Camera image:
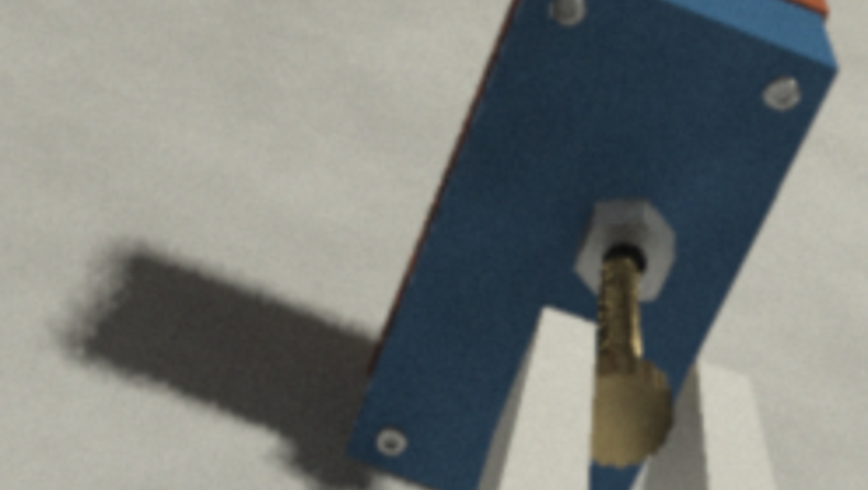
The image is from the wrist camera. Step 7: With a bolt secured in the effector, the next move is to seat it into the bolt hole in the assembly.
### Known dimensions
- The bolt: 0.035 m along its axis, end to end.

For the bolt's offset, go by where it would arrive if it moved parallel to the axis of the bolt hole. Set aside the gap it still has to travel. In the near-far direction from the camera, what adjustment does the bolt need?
Move it nearer the camera.
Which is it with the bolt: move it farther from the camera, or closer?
Move it closer to the camera, 1.4 mm.
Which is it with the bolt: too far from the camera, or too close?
Too far from the camera, 1.4 mm.
